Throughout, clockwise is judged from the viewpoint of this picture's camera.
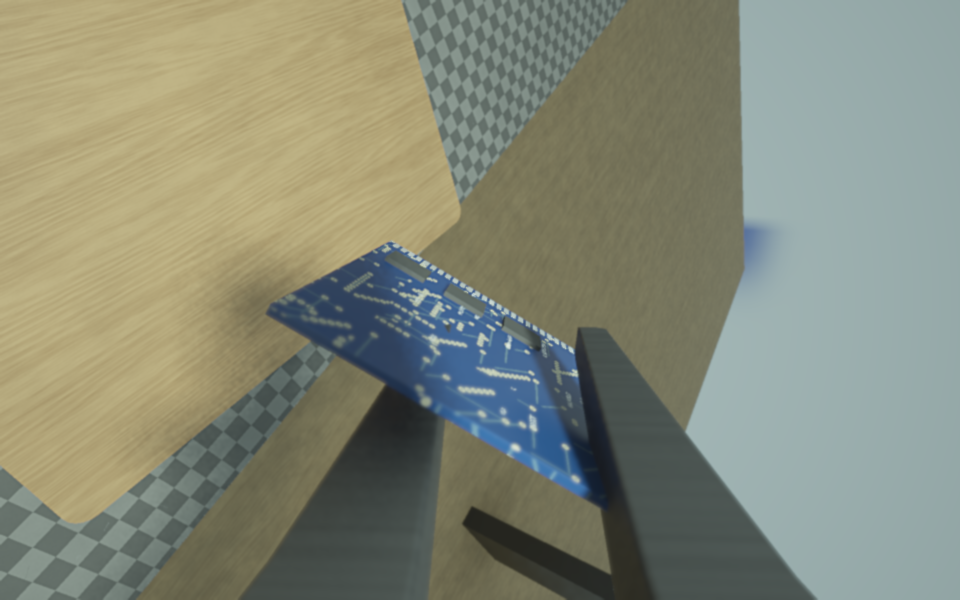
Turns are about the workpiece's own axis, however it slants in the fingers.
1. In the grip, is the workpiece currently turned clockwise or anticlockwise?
Clockwise
